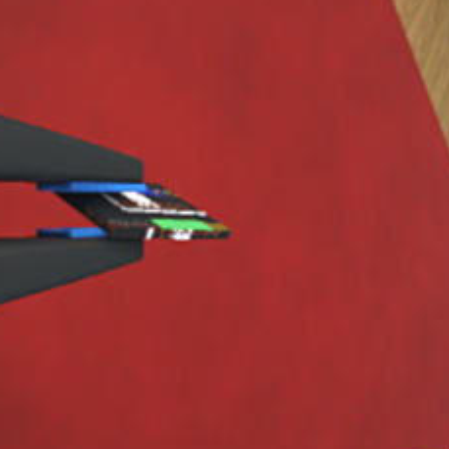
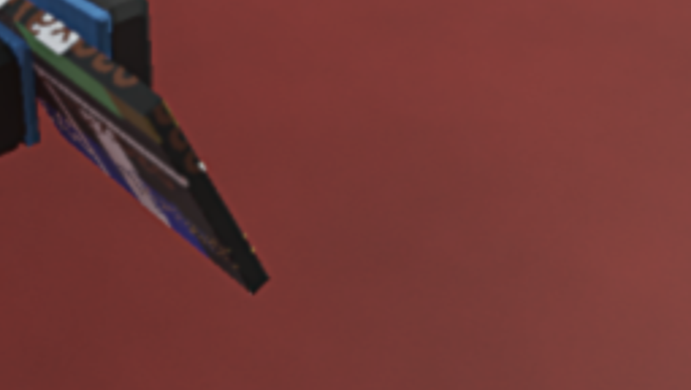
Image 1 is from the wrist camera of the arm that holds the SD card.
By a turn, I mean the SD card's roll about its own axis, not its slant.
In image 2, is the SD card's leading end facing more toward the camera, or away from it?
Toward

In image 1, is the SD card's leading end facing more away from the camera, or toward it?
Away

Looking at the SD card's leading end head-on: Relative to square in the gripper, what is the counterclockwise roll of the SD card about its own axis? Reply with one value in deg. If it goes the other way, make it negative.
25

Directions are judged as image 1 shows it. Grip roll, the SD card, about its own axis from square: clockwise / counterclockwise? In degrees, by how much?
Clockwise, 25°

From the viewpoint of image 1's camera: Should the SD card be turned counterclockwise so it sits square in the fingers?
Yes

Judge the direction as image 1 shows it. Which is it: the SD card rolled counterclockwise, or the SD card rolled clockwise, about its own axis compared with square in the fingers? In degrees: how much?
Clockwise, 25°
